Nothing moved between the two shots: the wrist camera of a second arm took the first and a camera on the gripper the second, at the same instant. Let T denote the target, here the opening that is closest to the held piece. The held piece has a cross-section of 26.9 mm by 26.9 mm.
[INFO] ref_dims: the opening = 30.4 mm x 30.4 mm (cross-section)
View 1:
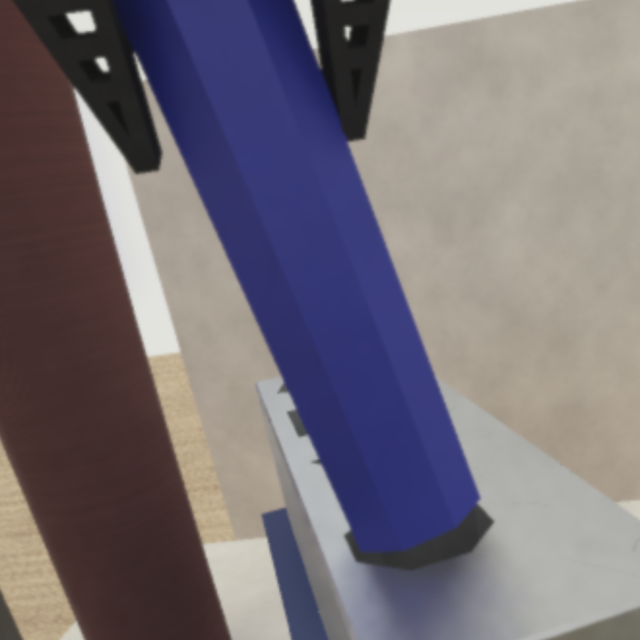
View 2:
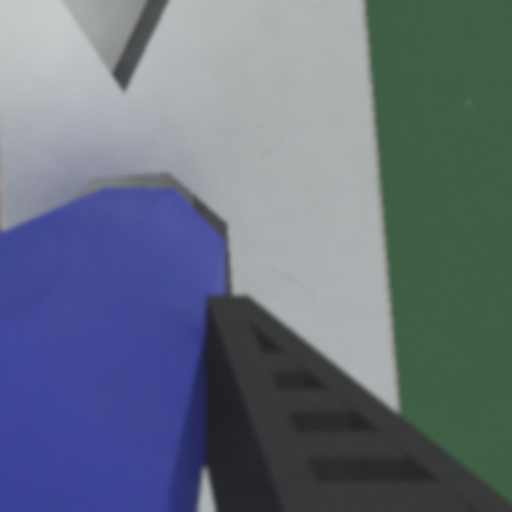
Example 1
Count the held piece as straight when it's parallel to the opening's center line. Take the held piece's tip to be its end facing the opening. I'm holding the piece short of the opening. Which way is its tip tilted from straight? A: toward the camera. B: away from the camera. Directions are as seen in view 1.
A

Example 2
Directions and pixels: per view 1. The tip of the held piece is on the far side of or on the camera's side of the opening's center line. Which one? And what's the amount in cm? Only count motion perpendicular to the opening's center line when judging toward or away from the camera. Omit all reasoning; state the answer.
0.00 cm

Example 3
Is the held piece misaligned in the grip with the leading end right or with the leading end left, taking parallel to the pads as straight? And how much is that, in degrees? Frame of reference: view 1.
11° right

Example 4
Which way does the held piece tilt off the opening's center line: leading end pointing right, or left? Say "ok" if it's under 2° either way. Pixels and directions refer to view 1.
right

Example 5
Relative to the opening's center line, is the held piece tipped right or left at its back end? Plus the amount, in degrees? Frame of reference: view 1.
12° left
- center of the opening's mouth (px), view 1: (418, 528)
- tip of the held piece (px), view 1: (416, 515)
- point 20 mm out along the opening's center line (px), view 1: (403, 442)
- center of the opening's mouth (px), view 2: (136, 270)
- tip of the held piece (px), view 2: (138, 274)
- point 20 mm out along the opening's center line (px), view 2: (149, 301)
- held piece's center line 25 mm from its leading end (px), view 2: (120, 299)
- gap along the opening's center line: 0.32 cm
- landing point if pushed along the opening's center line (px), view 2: (137, 270)
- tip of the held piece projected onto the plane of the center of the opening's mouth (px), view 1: (418, 528)
